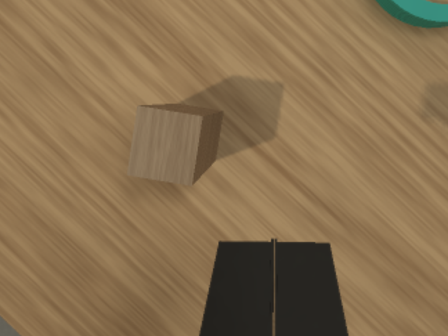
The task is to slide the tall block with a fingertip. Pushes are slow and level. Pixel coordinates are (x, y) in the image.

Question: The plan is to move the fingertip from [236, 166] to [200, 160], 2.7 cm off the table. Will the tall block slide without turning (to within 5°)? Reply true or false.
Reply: false
